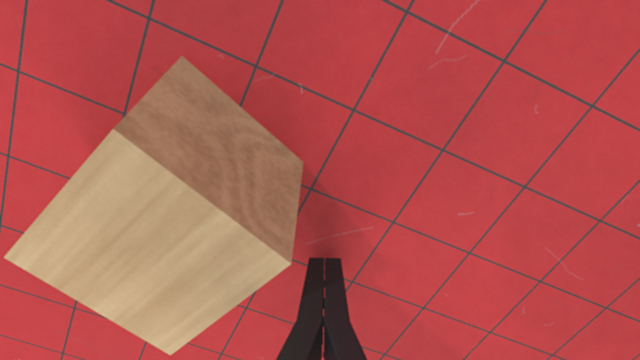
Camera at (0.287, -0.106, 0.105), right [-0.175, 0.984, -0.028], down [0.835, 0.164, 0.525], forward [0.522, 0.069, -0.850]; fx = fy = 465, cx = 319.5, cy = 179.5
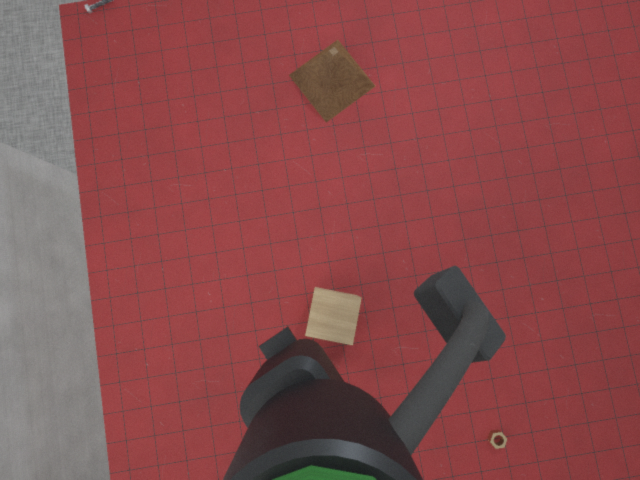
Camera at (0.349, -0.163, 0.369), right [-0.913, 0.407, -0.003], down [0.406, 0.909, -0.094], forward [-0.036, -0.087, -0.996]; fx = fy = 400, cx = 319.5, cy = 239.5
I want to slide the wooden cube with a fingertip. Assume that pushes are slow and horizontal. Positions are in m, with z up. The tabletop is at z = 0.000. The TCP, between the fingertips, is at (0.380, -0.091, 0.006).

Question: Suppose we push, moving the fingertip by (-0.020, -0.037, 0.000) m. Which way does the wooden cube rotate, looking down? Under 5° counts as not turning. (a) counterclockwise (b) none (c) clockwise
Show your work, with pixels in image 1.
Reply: The push goes from (324, 276) to (196, 199).
In image 1, it goes mostly left.
The center of mass is at (176, 202). Projected to the push's height, it's at (191, 172).
The push's line passes below the center of mass.
Pushing left, below the center of mass, turns it clockwise.
Answer: c
